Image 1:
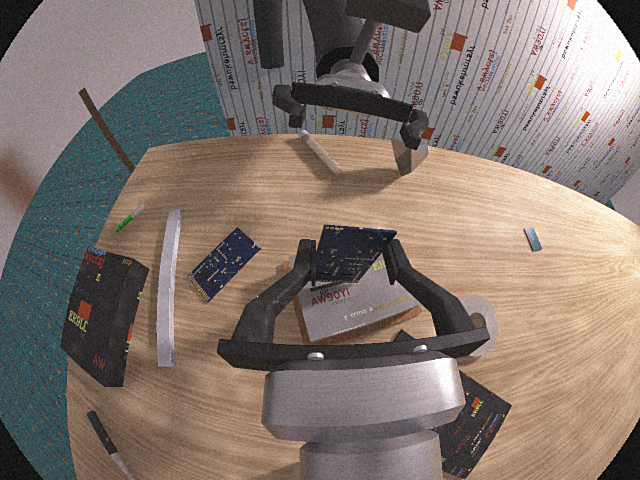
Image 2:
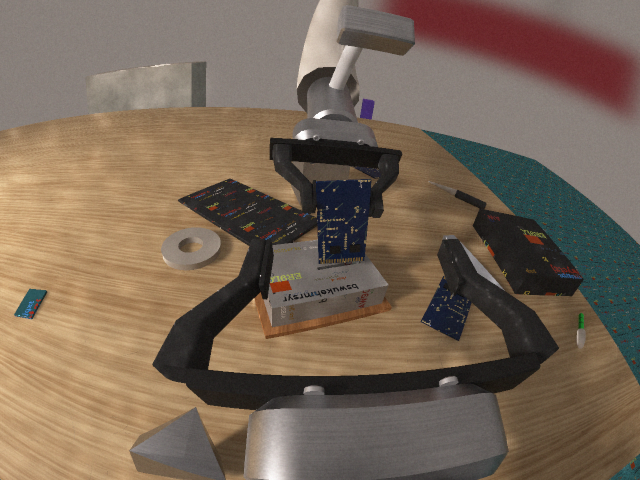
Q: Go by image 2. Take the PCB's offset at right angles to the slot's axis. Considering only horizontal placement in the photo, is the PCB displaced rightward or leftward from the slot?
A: It's displaced rightward.

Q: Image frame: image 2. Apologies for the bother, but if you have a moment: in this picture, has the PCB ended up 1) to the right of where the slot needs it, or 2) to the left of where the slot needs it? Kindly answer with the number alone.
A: 1

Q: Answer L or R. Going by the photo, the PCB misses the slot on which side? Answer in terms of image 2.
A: R

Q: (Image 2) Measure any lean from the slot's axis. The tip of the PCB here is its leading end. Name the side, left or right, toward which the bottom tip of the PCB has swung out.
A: right

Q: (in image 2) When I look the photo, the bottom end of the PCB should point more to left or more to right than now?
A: left

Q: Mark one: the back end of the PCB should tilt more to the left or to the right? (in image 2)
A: right

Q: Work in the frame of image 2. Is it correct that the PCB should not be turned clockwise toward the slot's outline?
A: Yes

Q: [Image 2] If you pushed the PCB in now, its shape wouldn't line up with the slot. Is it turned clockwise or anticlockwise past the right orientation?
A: It's turned clockwise past it.

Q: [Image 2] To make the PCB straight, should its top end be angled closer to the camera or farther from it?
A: It should be angled farther from the camera.

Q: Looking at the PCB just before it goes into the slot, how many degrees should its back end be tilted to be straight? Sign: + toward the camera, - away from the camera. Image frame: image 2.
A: -4°

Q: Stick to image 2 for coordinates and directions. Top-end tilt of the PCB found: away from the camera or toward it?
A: The top end is tilted 4° toward the camera.
